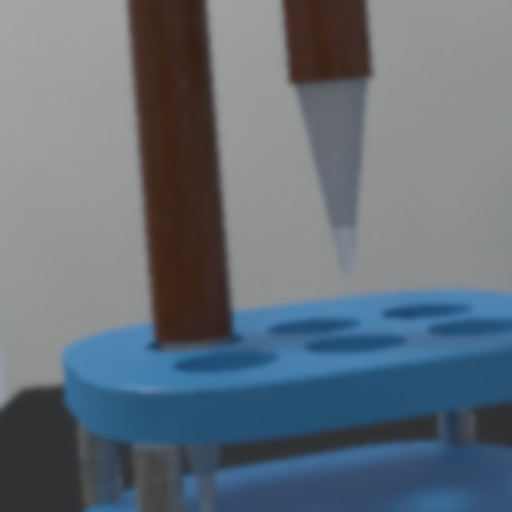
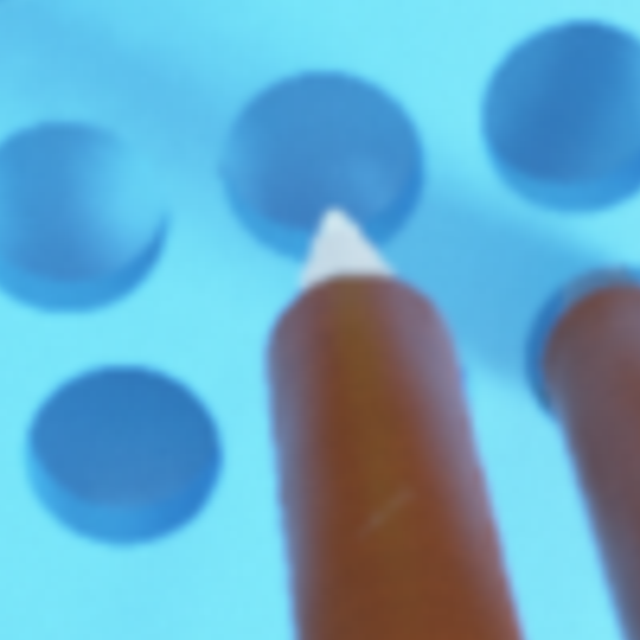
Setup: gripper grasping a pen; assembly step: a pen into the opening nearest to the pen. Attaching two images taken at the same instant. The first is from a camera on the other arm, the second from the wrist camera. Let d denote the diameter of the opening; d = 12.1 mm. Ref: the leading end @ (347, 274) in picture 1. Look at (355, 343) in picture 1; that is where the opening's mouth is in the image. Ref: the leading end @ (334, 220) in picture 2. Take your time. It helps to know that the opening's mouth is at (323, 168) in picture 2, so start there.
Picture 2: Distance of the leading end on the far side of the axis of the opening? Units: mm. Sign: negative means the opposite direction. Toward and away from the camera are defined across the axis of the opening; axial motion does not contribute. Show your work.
Picture 2: leading end at (334, 220), opening at (323, 168)
Picture 1: leading end at (347, 274), opening at (355, 343)
Let g be the gap along the axis, d the offset away from picture 2's camera, and s the offset to the right in picture 2
s ≈ 0.1 mm
In picture 2 it looks 3.0 mm out along the axis: 0.31 g + 0.95 d = 3.0
In picture 1 it looks 8.0 mm out along the axis: 0.98 g + 0.17 d - 0.05 s = 8.0
Solving: g = 8.1 mm, d = 0.5 mm
Final answer: 0.5
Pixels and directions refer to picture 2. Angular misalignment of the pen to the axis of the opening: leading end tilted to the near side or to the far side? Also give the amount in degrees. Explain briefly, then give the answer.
If it were straight, the pen would be seen about 19° from end-on
It's seen about 19° from end-on
Its back end leans 19 - 19 = 0°
Final answer: 0°
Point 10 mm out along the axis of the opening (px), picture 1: (348, 257)
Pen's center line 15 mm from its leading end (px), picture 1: (336, 146)
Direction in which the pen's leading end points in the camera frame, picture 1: [0.08, 1.00, -0.01]
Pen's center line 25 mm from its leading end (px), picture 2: (362, 379)
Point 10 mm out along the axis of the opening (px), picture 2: (333, 223)
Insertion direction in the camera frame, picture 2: [-0.13, -0.42, 0.90]
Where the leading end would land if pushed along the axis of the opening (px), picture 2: (327, 176)
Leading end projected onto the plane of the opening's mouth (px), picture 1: (353, 343)
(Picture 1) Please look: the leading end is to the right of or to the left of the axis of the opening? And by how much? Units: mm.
0.3 mm left
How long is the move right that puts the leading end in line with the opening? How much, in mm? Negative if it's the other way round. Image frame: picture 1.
0.3
